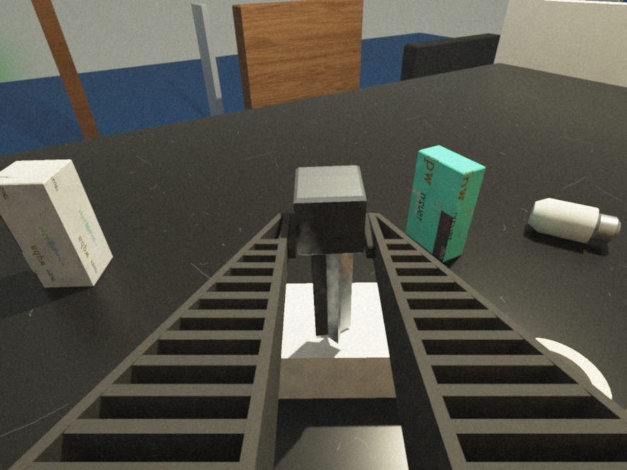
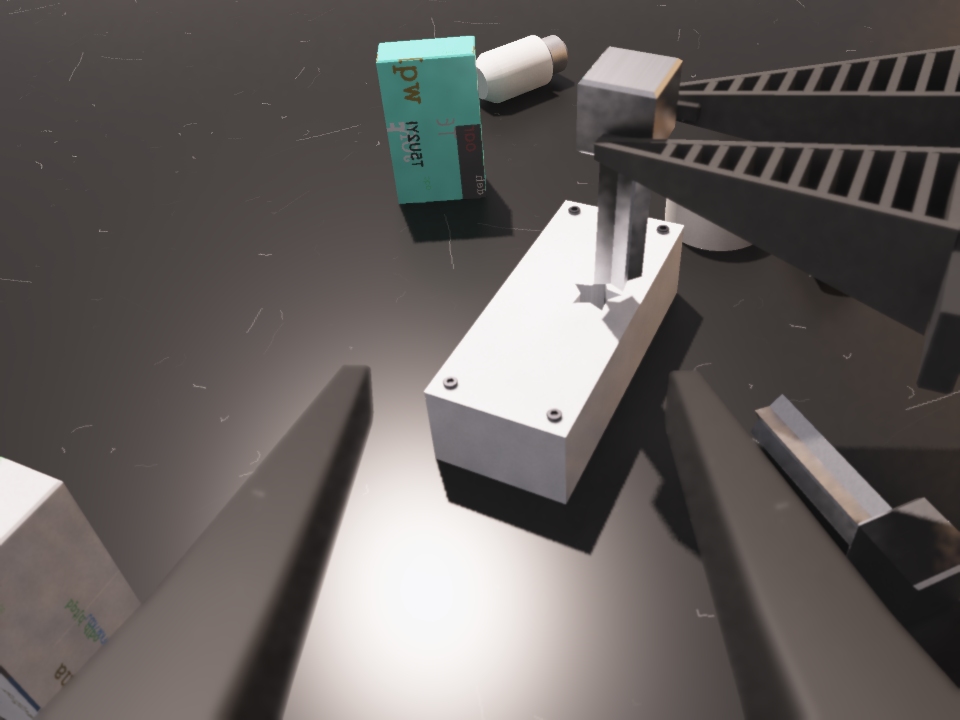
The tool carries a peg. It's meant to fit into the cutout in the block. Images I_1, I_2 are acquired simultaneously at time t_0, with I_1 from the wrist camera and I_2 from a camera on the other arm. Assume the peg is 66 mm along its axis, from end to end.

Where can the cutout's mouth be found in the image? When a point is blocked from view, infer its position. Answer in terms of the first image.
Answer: (331, 329)
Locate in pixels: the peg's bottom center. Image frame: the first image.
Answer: (331, 326)
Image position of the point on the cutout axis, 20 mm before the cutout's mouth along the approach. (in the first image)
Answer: (331, 295)
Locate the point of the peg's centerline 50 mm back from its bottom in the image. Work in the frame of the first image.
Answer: (329, 224)
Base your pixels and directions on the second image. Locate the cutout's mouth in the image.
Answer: (595, 294)
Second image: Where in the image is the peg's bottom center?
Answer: (615, 275)
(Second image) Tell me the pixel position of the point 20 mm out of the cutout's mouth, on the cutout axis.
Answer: (596, 241)
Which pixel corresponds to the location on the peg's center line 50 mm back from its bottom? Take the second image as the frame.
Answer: (626, 125)
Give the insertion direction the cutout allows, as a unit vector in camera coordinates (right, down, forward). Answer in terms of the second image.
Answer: [0.07, 0.72, 0.69]
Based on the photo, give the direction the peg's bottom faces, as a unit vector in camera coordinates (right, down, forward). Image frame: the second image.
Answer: [0.05, 0.70, 0.71]
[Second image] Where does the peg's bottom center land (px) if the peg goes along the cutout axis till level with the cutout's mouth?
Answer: (614, 299)
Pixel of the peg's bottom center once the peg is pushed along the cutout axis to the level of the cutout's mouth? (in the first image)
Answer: (331, 341)
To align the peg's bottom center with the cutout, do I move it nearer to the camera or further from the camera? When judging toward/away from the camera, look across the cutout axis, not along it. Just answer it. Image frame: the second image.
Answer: further
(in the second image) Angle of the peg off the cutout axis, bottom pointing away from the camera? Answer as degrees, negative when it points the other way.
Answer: +1.9
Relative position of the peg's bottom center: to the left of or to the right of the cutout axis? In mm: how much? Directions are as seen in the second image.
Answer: right, 6.0 mm
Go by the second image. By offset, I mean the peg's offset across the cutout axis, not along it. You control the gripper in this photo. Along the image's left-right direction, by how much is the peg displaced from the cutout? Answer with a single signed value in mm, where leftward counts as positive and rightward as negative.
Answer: -6.0 mm
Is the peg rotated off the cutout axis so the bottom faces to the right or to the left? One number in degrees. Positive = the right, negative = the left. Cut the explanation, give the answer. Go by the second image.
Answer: -1.3
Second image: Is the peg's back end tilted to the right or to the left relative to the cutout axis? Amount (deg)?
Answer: right, 1.3 degrees
